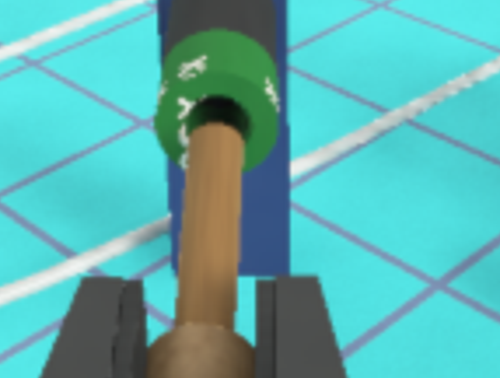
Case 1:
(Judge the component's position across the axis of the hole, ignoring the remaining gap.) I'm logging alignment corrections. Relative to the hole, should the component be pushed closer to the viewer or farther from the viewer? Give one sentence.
It should be pushed closer to the viewer.

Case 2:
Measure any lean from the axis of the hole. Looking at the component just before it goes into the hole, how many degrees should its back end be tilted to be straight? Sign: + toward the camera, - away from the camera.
+14°
